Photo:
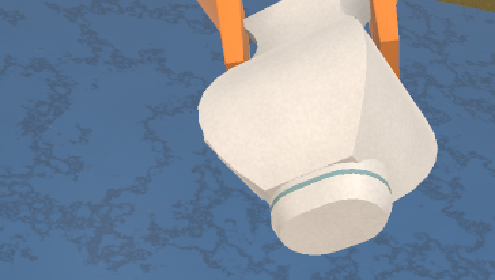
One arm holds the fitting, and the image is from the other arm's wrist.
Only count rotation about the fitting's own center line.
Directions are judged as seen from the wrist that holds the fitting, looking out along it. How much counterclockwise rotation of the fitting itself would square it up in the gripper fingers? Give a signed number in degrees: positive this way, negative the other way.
23.0
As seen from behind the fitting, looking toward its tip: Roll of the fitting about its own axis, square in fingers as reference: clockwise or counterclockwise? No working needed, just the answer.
Clockwise
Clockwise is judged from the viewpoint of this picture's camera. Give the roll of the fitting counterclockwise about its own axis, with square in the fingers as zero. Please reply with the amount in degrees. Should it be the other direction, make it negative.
23.0
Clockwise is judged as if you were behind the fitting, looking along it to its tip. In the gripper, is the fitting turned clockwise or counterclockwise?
Clockwise
